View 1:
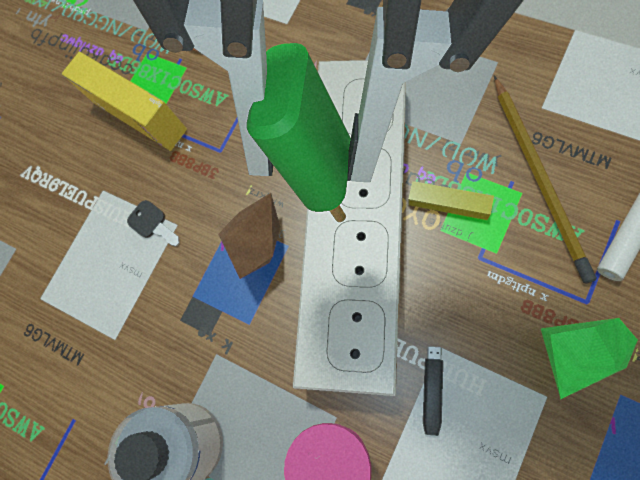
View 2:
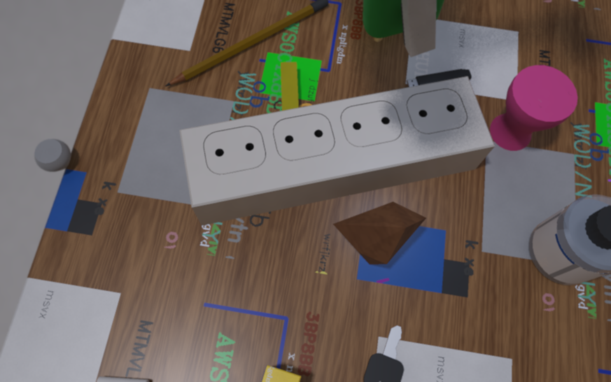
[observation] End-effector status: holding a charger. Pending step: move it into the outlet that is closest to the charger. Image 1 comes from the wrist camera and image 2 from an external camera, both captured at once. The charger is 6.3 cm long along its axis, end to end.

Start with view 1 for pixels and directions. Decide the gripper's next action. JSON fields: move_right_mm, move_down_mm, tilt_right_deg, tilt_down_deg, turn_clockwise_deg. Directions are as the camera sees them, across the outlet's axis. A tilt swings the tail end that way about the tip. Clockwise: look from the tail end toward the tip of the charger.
{"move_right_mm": -0.5, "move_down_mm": 0.9, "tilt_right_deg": 11, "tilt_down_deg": 11, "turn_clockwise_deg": 0}
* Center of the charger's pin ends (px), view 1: (343, 195)
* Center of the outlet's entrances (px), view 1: (360, 253)
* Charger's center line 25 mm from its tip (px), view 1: (320, 159)
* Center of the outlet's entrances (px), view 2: (371, 123)
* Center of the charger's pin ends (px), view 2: (397, 32)
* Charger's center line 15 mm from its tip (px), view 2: (400, 18)
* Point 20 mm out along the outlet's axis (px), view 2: (376, 107)
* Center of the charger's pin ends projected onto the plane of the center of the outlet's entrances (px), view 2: (369, 123)
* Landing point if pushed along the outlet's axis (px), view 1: (361, 251)
